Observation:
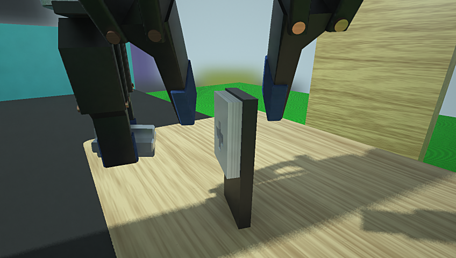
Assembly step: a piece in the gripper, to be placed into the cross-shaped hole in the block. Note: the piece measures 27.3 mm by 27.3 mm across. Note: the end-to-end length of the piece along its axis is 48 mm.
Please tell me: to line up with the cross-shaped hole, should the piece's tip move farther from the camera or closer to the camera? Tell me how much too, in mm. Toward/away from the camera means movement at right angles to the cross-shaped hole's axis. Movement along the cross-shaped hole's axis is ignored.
Hard to tell from this view: probably between 13.0 mm closer and 6.0 mm farther. I'd look again from closer, or from another side.

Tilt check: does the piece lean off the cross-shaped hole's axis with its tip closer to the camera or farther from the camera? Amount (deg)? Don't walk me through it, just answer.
closer, 3°

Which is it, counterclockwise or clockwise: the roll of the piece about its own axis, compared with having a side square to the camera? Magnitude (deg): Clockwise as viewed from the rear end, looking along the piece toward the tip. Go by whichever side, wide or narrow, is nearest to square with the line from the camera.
clockwise, 24°
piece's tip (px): (154, 141)
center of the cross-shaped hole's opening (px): (219, 135)
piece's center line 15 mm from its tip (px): (137, 140)
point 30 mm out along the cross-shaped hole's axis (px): (188, 138)
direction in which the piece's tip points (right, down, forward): [0.98, 0.02, 0.20]
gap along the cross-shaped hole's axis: 59.8 mm
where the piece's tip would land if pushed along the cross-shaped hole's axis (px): (219, 135)
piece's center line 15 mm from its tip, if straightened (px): (136, 142)
